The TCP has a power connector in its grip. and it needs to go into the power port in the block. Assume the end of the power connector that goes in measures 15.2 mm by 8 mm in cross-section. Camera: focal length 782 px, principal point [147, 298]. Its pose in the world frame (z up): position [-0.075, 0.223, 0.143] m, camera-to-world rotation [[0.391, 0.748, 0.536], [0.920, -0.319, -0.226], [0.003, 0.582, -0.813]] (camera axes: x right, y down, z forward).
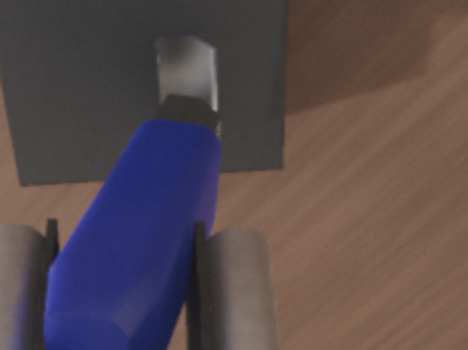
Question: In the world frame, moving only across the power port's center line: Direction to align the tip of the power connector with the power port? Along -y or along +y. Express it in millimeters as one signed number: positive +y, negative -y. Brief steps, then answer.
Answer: Move right ≈ 0.2 mm, along [0.26, 0.97, 0.00]
Move farther from the camera ≈ -4.1 mm, along [0.97, -0.26, 0.00]
y: 0.2 × 0.97 + -4.1 × -0.26 = 1.3 mm
Final answer: 1.3
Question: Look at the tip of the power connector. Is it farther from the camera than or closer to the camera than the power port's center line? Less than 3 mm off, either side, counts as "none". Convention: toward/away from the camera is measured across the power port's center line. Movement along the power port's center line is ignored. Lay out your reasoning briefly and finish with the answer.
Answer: Leading end at [192, 144], power port at [186, 85]
Gap along the axis ≈ 13.3 mm
Pushed straight in, it lands at [188, 110]
Its miss has a component of 24.1 px farther from the camera
Scale that way ≈ 5.95 px/mm
Offset = 24.1 / 5.95 = 4.1 mm
Final answer: Farther
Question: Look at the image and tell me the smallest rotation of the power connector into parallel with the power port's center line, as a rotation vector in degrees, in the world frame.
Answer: [-14, 4, 0]
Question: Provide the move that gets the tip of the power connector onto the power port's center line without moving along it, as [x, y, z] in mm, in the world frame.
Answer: [-3.9, 1.2, 0.0]
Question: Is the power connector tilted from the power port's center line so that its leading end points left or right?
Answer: Right
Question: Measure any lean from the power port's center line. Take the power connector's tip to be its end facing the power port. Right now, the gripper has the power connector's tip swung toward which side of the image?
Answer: Right
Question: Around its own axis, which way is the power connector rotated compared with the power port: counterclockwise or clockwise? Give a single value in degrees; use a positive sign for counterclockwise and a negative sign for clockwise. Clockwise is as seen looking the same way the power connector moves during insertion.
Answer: -6
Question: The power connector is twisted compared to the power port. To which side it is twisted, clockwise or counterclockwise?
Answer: Clockwise
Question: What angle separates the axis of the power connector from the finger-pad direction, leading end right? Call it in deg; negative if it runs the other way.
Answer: 15
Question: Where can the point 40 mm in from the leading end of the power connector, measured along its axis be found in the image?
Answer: [116, 302]
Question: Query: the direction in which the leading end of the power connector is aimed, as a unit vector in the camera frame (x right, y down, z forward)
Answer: [0.25, -0.59, 0.77]
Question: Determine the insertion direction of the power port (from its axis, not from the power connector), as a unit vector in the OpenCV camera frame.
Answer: [0.00, -0.58, 0.81]
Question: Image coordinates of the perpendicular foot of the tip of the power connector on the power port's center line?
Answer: [190, 118]
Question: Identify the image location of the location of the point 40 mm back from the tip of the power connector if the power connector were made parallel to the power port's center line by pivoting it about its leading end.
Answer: [211, 301]
